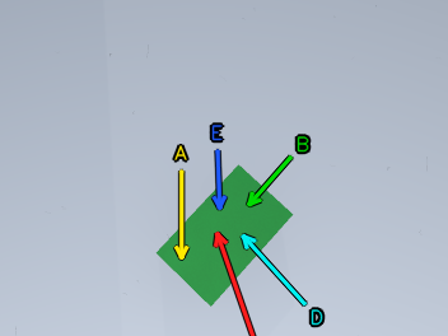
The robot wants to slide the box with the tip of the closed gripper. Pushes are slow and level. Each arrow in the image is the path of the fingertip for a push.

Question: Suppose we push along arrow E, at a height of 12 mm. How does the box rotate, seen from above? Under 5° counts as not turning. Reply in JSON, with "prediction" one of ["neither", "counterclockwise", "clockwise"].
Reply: {"prediction": "clockwise"}
